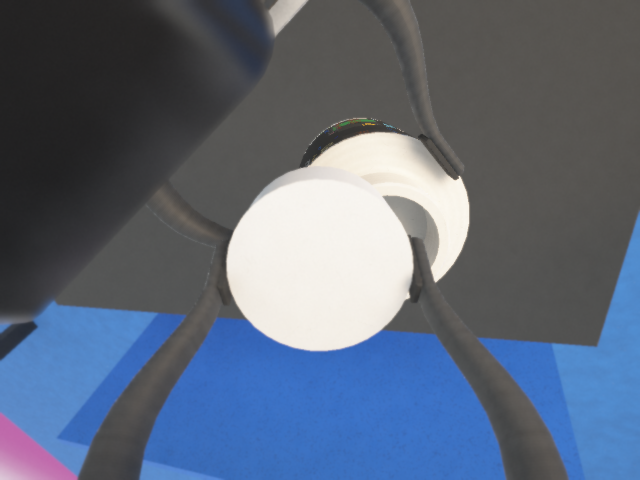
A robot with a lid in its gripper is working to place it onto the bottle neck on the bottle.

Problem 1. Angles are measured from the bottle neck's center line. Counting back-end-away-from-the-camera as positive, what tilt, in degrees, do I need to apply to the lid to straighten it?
2 degrees

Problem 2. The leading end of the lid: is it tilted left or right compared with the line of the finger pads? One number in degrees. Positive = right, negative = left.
0

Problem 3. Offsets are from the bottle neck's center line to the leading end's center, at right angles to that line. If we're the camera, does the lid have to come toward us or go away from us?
away from us

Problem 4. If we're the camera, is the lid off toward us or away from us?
toward us
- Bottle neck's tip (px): (386, 246)
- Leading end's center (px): (319, 242)
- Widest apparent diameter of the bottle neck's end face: 125 px
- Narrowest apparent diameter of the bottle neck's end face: 113 px
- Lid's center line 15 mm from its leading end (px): (319, 259)
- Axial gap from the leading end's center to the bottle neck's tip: 3.6 mm
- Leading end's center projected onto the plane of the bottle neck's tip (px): (319, 238)
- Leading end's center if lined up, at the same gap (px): (387, 250)
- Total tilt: 2°
